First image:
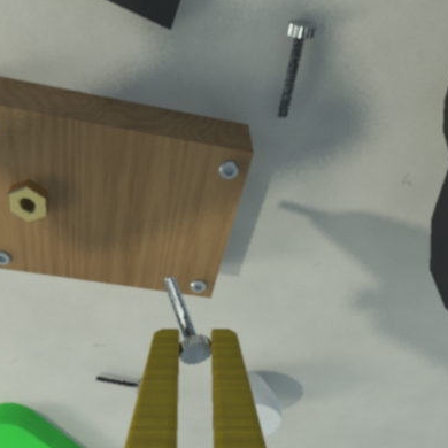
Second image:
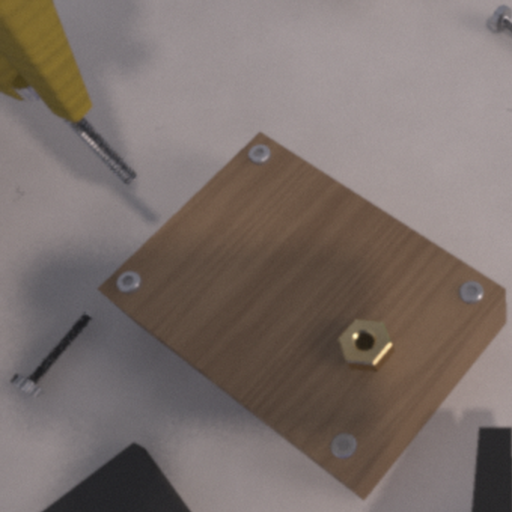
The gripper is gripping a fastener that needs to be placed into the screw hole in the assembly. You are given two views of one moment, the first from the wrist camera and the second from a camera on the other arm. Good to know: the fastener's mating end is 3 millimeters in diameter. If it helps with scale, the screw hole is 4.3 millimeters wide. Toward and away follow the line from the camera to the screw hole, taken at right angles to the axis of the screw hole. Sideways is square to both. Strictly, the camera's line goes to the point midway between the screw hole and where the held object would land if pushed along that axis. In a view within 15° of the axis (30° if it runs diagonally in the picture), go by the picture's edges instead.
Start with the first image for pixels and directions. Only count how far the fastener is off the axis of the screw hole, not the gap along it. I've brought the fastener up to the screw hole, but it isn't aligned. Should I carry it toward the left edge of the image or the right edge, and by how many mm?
The left edge, 39.1 mm

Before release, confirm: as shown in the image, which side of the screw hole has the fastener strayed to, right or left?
Right

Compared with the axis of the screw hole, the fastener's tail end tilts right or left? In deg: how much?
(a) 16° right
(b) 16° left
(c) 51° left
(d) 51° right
a

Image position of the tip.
[169, 280]

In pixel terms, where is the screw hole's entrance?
[26, 205]

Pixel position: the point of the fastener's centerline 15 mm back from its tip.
[186, 327]

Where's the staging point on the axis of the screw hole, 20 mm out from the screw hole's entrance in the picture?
[7, 249]

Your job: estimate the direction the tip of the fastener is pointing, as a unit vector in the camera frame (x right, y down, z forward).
[-0.28, -0.73, 0.62]

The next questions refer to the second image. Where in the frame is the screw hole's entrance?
[364, 340]

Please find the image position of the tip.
[130, 179]

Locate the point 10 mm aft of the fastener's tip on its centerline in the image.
[90, 136]

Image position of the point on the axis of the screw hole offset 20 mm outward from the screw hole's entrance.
[343, 297]

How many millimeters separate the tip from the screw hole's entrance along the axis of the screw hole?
32.0 mm

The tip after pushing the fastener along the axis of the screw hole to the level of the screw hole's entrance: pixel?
[201, 267]

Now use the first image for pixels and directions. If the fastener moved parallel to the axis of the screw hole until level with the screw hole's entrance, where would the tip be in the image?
[173, 206]

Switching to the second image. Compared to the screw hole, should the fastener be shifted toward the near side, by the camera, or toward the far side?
Toward the near side, 36.3 mm.
